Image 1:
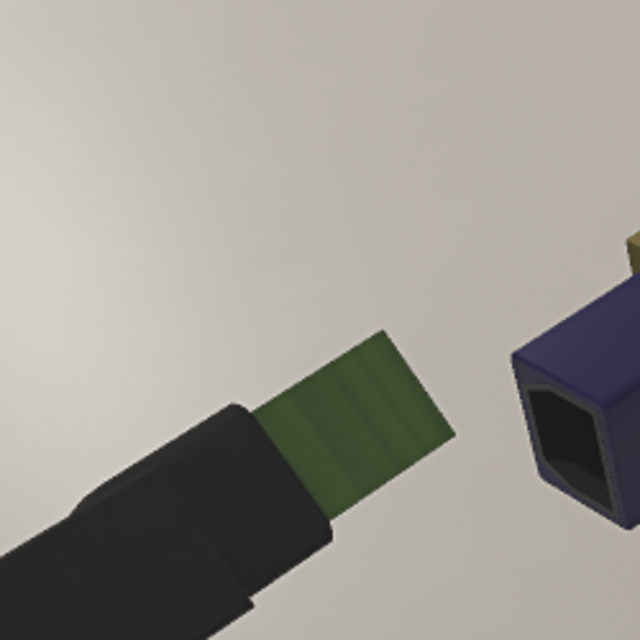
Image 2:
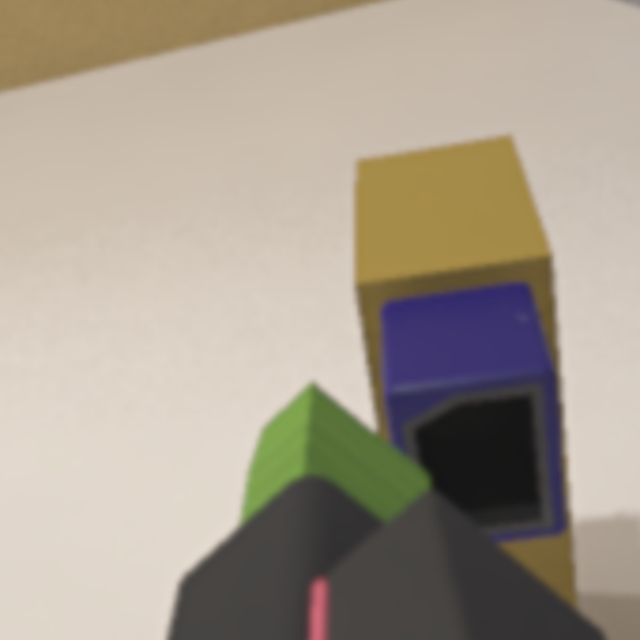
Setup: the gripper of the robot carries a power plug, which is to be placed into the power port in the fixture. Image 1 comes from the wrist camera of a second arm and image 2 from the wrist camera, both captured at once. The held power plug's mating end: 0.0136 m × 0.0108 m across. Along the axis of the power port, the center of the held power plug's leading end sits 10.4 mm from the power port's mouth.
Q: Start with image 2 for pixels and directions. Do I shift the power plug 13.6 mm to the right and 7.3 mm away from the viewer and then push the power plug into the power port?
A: No. Tilt the power plug's back end 2.6 deg toward the viewer, pivoting on its tip. Roll it 38.2 deg clockwise, as seen from its back end. Then make that move, and push it straight in.
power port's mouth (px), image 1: [569, 444]
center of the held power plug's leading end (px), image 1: [405, 390]
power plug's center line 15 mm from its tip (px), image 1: [290, 465]
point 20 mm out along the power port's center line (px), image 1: [426, 542]
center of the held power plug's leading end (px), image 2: [328, 464]
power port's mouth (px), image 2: [478, 465]
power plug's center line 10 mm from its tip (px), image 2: [323, 532]
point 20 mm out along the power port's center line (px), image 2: [496, 589]
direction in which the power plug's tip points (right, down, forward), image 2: [0.10, -0.56, 0.82]
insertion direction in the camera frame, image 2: [0.08, -0.53, 0.85]
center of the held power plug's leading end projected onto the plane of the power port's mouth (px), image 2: [331, 408]
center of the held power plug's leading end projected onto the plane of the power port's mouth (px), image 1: [479, 343]
